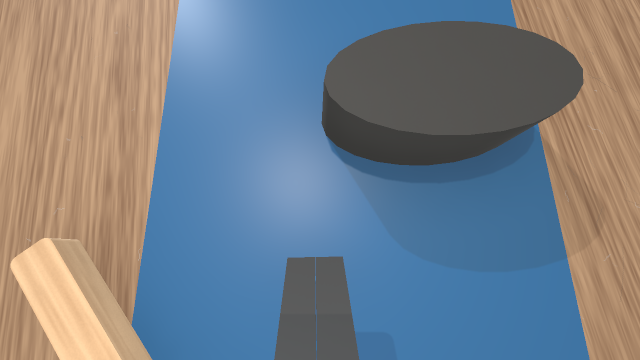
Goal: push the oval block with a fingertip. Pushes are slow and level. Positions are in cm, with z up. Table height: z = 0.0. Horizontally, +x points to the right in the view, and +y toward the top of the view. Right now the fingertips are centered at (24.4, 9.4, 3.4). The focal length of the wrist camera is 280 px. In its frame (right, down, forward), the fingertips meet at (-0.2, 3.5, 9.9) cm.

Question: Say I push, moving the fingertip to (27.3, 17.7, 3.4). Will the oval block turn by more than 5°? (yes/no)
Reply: yes

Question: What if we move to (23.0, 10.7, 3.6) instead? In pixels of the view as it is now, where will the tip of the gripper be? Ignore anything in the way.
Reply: (276, 240)
